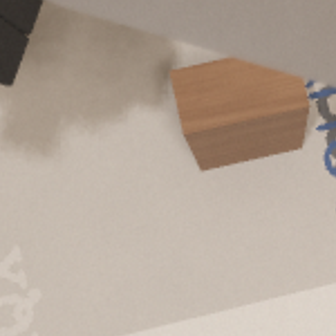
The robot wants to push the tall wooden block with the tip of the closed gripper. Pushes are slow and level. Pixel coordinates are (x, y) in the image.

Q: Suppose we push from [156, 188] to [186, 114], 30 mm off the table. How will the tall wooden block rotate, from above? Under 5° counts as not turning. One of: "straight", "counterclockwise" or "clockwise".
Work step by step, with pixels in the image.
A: In the image, it goes mostly up.
The center of mass is at [243, 114].
The push's line passes left of the center of mass.
Pushing up, left of the center of mass, turns it clockwise.
Answer: clockwise
